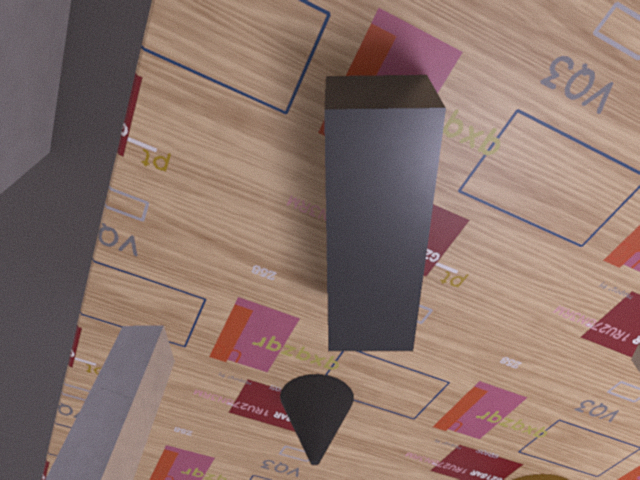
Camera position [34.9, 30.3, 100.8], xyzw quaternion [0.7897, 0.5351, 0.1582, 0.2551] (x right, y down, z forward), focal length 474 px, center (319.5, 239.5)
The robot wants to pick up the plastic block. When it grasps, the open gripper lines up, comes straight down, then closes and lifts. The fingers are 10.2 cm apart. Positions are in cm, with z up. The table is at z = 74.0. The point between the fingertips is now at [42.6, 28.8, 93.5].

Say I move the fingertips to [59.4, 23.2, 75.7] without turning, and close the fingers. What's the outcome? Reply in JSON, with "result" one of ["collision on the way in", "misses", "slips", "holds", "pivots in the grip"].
{"result": "misses"}

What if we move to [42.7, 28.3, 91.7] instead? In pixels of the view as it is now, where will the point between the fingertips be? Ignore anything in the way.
[374, 293]

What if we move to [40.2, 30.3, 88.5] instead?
[404, 130]

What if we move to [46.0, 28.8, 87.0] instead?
[405, 266]

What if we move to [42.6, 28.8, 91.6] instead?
[391, 283]

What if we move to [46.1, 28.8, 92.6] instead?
[432, 396]
